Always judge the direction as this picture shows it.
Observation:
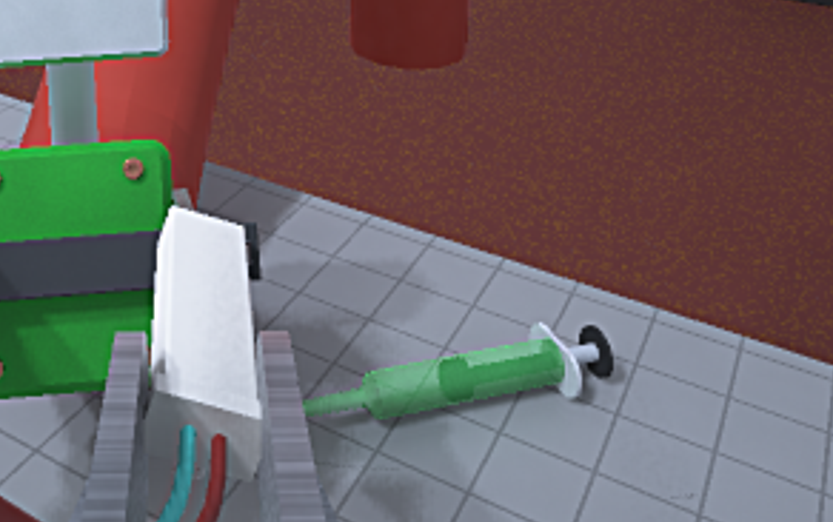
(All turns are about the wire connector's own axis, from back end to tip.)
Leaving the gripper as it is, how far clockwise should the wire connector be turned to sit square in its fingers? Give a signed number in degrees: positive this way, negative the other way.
-18

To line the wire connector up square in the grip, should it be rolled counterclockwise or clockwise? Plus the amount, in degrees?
counterclockwise, 18°

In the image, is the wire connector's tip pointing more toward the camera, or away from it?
away
